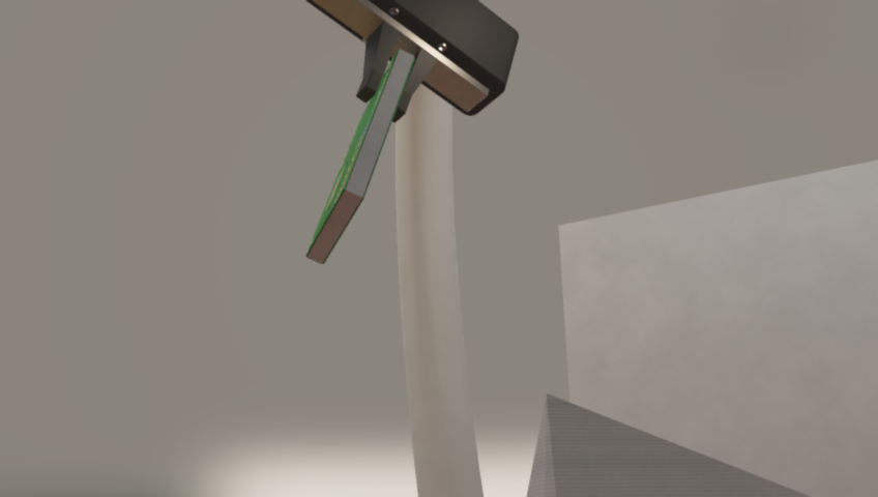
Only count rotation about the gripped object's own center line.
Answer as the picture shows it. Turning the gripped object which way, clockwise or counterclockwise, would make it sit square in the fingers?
clockwise
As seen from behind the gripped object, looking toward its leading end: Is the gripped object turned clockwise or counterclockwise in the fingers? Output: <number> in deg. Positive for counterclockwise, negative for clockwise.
-13
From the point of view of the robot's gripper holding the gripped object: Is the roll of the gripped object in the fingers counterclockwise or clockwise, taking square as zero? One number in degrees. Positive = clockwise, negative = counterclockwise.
13
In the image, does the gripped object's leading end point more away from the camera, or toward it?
toward
